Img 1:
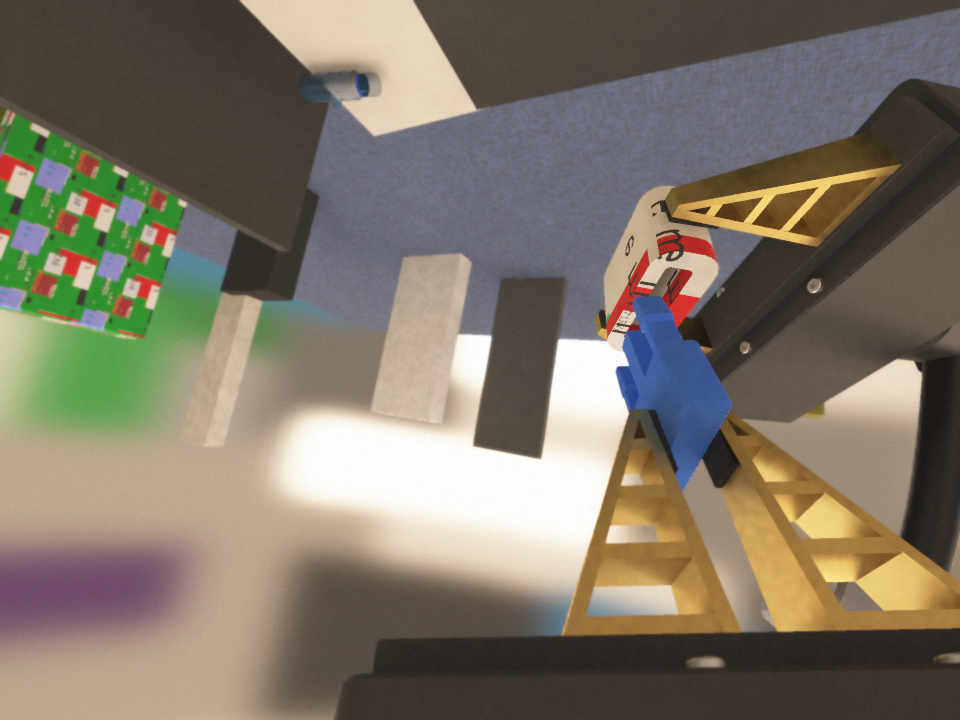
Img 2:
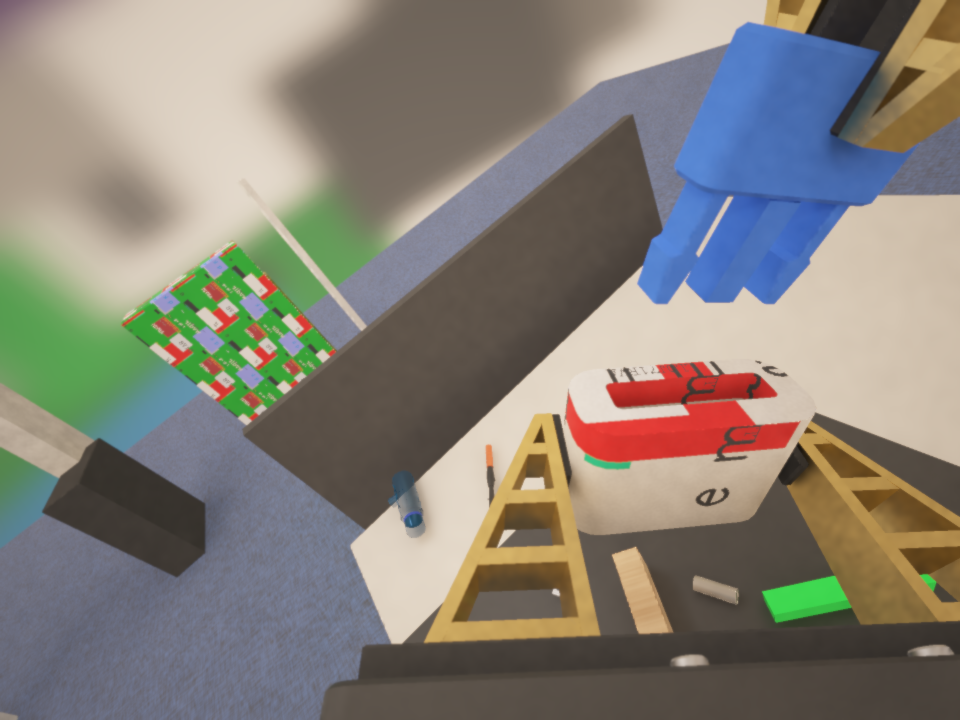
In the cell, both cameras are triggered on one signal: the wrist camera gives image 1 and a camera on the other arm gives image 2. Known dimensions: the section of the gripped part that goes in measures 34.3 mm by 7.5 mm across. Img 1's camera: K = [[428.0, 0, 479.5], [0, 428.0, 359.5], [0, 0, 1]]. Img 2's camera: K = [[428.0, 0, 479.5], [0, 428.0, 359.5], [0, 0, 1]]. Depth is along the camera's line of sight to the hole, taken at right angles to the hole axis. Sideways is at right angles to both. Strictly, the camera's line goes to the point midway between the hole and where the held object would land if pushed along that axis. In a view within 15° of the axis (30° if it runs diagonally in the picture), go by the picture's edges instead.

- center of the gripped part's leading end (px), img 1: (636, 337)
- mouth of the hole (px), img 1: (655, 307)
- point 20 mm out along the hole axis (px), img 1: (661, 354)
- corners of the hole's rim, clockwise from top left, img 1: (667, 266), (694, 271), (645, 341), (622, 337)
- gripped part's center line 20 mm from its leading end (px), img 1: (655, 385)
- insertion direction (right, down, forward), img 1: [0.13, -0.80, 0.58]
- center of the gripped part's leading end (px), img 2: (707, 293)
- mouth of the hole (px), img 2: (689, 390)
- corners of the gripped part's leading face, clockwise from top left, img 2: (635, 282), (752, 284), (776, 304), (654, 304)
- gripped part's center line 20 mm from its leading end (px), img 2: (765, 200)
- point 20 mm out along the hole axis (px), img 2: (717, 309)
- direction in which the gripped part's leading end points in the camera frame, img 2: [-0.17, 0.73, 0.66]
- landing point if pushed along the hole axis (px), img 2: (685, 362)
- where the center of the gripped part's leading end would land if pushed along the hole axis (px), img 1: (631, 295)
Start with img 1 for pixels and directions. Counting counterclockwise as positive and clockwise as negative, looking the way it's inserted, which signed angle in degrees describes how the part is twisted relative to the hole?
9°
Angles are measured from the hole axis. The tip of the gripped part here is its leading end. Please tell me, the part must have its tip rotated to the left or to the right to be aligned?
To the right.
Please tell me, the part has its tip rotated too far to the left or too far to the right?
Too far to the left.
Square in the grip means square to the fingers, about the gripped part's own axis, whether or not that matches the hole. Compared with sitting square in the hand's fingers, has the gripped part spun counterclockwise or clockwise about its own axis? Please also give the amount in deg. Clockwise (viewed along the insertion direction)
0°
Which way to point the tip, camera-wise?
Toward the camera.
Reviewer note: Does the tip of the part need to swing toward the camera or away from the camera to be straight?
The tip needs to swing 6° toward the camera.
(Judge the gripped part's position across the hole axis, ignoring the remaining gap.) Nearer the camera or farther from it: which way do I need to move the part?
Farther from it.
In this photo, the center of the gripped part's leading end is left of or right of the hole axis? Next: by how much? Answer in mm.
6.7 mm left
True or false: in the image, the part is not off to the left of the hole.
False
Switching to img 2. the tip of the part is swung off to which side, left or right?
left
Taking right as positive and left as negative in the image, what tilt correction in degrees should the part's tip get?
13°
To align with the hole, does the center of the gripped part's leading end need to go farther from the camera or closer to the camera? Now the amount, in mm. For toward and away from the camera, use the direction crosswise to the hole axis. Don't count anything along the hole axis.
9.8 mm closer
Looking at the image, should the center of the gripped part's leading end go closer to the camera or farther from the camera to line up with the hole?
closer
